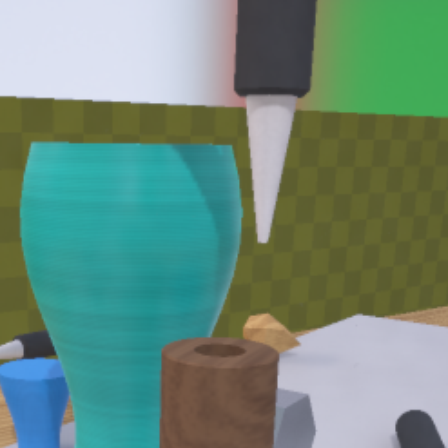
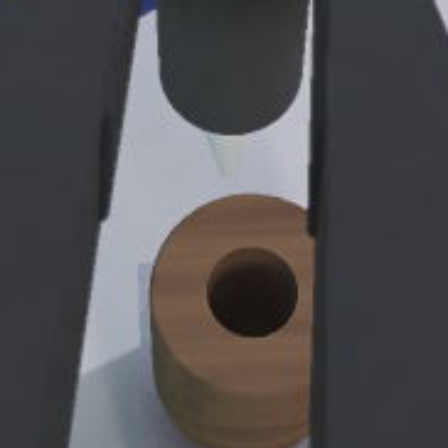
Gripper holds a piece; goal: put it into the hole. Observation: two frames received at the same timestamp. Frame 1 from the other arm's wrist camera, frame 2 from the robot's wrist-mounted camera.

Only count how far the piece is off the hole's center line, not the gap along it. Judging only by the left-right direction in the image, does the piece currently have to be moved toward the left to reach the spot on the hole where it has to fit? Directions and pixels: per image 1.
Yes

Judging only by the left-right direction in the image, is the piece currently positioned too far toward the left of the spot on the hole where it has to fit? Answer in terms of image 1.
No
